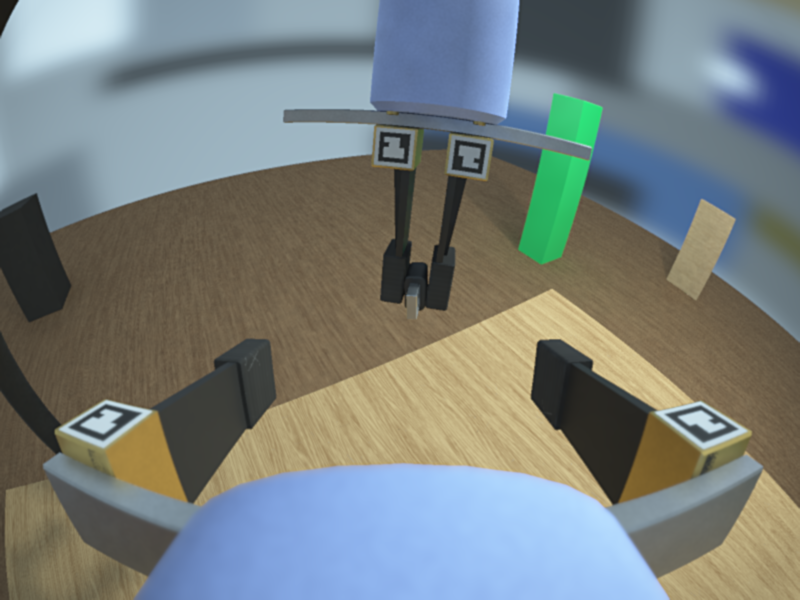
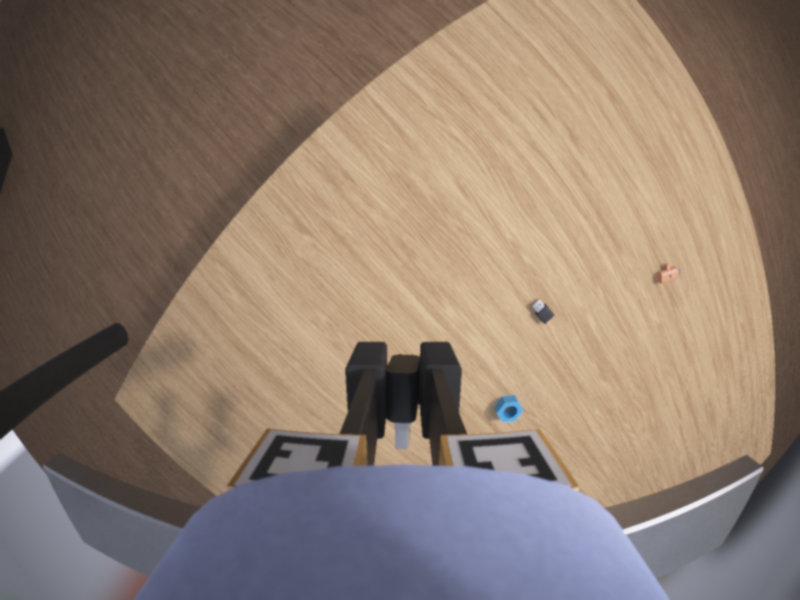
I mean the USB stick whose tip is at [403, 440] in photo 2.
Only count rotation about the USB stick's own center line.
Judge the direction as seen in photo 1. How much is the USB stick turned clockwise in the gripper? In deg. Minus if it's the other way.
-6.3
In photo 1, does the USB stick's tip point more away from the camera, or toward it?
toward
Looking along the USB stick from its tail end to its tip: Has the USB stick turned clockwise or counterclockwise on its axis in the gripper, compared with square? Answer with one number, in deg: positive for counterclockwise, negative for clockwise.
-6.3
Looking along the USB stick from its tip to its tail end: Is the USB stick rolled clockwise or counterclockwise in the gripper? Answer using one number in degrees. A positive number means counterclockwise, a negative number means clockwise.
6.3
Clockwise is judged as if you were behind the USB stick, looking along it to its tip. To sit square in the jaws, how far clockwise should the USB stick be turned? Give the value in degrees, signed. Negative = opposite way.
-6.3
